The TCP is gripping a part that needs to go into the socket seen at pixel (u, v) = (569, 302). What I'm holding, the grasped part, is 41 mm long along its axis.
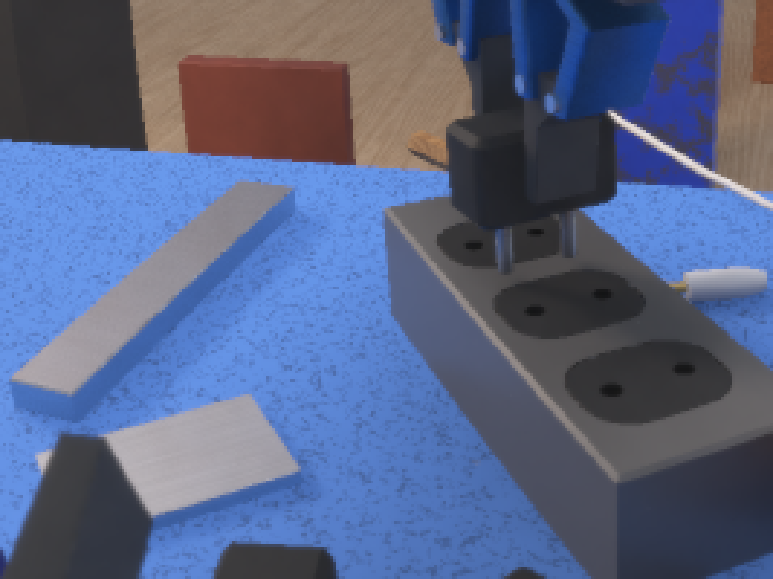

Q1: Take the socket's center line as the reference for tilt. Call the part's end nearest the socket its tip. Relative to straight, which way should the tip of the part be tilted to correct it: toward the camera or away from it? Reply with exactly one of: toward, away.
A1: away
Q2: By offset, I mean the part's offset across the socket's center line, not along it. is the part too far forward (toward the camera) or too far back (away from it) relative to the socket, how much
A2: too far back, 17 mm
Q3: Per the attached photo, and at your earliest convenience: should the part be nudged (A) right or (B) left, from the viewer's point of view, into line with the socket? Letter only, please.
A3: A
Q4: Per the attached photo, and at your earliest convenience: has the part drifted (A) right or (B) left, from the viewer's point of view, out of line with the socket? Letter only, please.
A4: B
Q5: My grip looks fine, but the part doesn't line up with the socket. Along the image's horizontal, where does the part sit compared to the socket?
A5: To the left of it.
